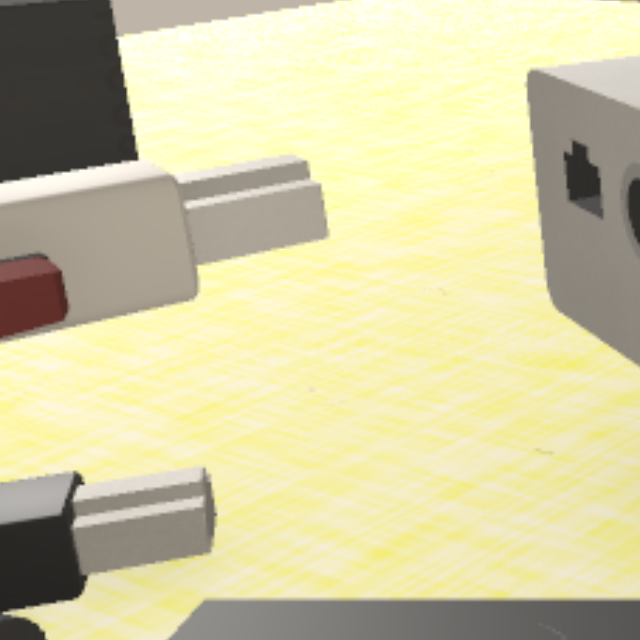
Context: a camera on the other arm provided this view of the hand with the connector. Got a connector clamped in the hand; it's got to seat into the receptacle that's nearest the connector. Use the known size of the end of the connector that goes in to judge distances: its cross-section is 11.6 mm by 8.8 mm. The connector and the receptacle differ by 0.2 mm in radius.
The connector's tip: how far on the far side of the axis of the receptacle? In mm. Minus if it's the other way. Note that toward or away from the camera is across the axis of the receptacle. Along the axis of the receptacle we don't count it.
-1.6

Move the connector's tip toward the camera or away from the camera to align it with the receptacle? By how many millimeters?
Away, 1.6 mm

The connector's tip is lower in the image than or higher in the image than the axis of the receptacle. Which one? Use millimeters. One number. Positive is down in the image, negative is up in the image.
-3.6

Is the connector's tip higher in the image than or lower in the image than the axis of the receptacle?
Higher

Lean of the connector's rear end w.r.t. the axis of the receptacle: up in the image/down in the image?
Down

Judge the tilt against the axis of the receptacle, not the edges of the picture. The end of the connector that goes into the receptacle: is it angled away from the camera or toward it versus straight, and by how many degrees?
Away from the camera, 5°

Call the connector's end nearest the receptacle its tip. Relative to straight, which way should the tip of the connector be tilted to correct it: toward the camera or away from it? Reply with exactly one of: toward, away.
toward

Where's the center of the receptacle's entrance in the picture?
[583, 184]

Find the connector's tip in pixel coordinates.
[308, 201]

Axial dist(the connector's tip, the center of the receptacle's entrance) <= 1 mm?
No

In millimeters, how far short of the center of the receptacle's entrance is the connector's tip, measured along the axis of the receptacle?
34.4 mm

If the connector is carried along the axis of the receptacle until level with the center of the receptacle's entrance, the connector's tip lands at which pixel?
[582, 157]

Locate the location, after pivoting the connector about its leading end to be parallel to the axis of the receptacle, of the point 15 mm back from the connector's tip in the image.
[170, 223]

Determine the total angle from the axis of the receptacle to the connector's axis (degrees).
6°
